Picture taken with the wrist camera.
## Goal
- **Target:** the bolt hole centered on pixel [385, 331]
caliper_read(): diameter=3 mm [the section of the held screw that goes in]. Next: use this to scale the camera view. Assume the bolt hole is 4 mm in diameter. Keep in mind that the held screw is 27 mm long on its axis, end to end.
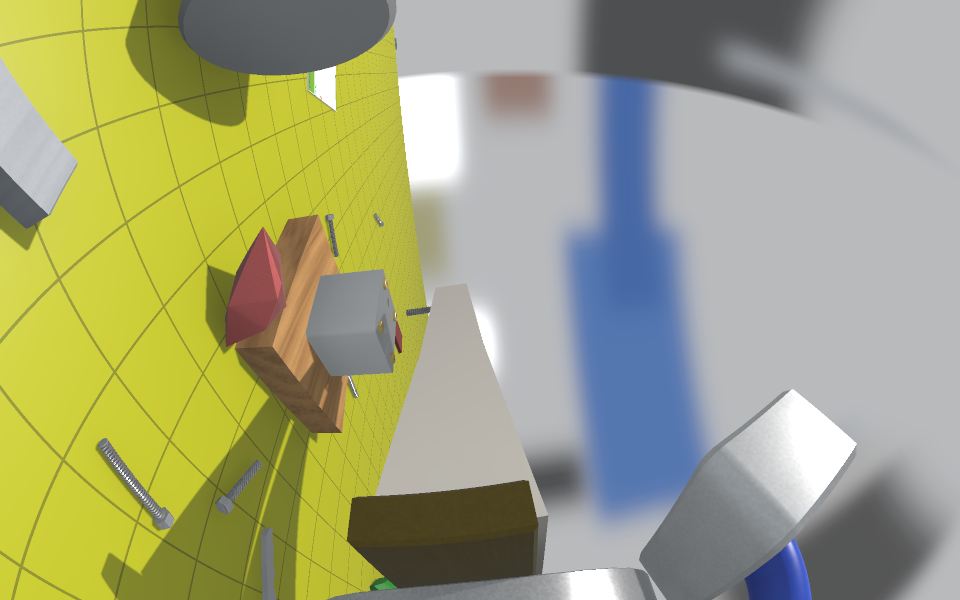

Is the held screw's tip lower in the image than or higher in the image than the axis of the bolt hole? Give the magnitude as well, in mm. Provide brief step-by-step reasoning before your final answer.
Tip at (406, 313), bolt hole at (385, 331)
Gap along the axis ≈ 9.4 mm
Pushed straight in, it lands at (384, 314)
Its miss has a component of 16.5 px toward the top of the picture
Scale that way ≈ 2.39 px/mm
Offset = 16.5 / 2.39 = 6.9 mm
Final answer: higher, 6.9 mm
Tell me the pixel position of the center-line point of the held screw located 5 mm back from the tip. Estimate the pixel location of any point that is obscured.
(418, 311)
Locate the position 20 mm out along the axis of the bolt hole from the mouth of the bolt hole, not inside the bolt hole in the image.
(432, 327)
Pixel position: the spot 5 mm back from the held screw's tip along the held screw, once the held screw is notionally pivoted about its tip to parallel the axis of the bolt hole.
(418, 312)
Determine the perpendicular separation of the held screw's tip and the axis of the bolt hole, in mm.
7.0 mm
